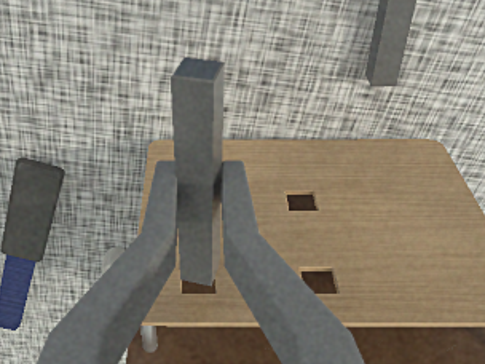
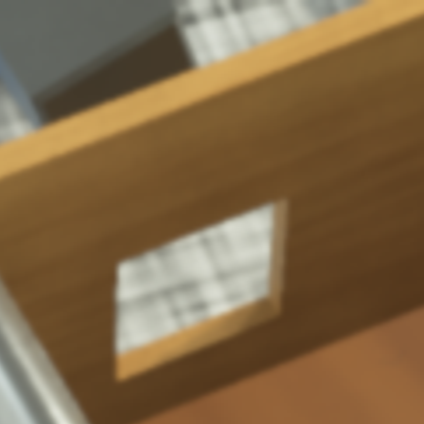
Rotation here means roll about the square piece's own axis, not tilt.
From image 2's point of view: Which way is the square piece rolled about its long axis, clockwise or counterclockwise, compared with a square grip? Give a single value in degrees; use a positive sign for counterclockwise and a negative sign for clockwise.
16
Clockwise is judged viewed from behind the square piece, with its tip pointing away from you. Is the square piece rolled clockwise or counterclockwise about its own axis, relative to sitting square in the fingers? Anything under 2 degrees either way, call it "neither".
clockwise
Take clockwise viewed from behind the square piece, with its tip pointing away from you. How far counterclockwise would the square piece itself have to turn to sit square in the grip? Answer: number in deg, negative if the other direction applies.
16
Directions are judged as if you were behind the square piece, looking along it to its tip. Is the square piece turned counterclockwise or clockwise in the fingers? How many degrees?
clockwise, 16 degrees
